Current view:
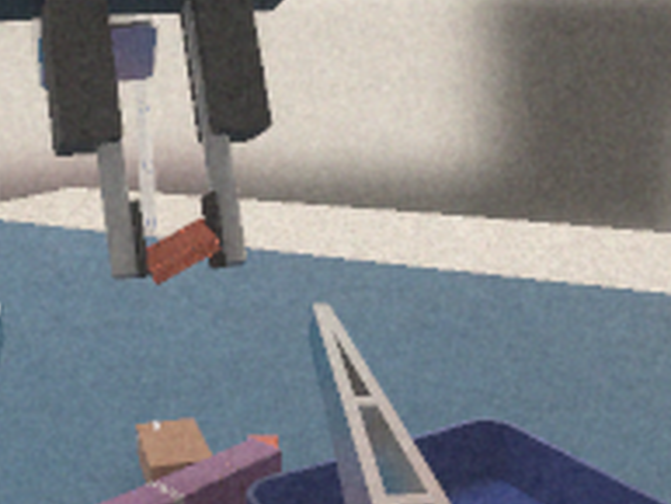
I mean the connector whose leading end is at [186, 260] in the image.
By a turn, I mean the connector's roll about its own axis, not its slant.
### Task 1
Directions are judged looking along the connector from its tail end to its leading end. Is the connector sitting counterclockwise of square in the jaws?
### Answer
No

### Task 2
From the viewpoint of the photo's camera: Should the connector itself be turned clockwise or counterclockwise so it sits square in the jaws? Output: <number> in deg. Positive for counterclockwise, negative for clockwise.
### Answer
-25

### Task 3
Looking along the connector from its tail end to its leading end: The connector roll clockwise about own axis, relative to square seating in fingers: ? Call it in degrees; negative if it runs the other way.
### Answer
+25
